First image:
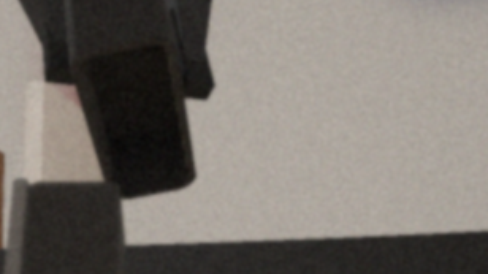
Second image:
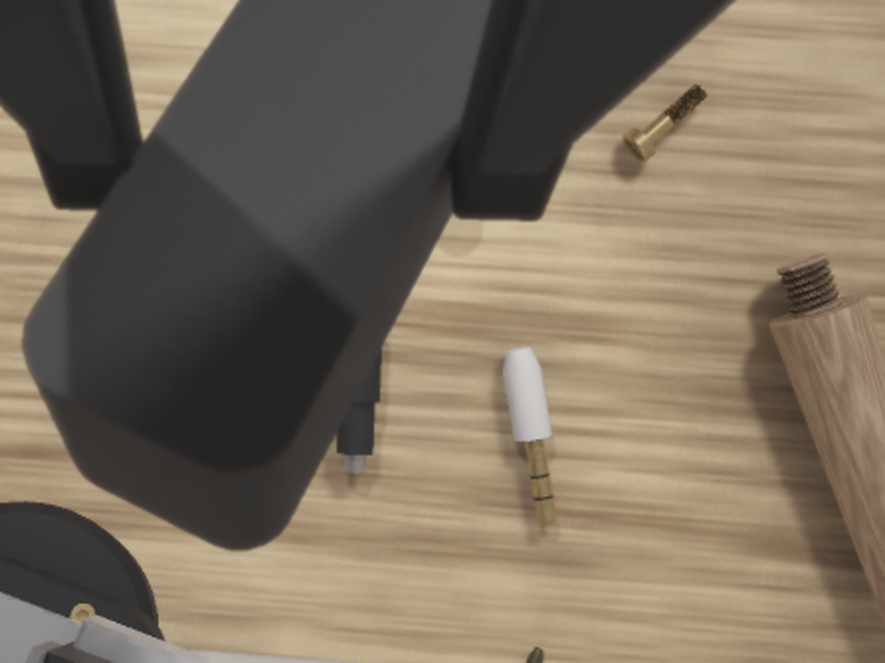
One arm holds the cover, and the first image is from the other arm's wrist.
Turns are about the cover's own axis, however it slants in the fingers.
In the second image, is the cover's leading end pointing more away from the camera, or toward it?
Away

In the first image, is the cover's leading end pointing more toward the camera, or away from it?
Toward

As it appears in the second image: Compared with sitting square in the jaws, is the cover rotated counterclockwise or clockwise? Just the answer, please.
Clockwise
